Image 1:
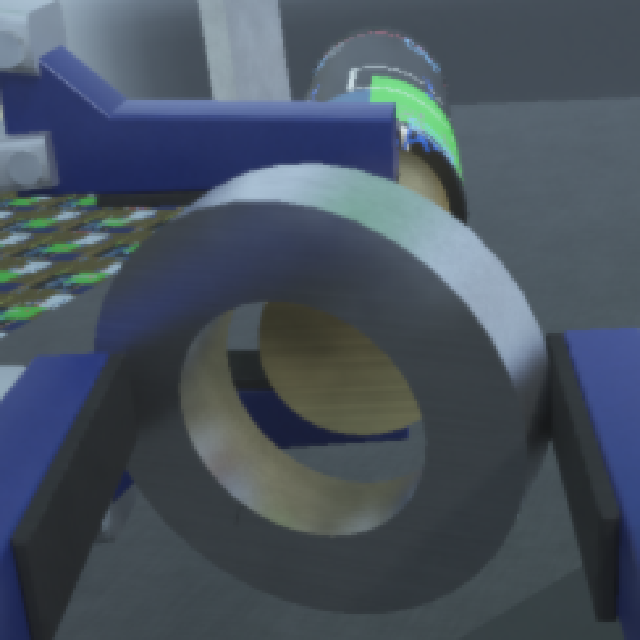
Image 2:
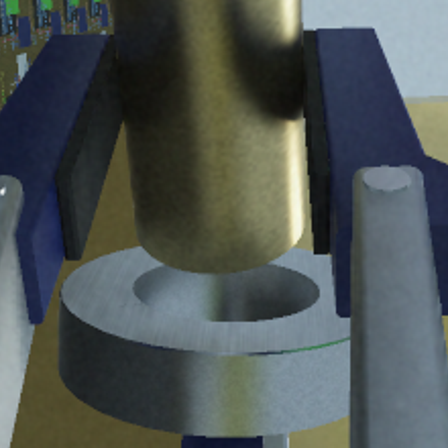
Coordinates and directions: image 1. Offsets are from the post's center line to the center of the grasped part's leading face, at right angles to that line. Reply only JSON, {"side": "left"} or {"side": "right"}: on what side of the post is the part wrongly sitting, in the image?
{"side": "left"}

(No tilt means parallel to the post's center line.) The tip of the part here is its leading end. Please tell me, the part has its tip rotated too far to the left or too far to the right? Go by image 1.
Too far to the right.

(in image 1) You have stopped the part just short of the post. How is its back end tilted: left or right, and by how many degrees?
Left, 20°

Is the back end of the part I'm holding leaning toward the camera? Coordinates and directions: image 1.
No.

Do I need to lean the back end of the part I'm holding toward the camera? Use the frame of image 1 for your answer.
Yes.
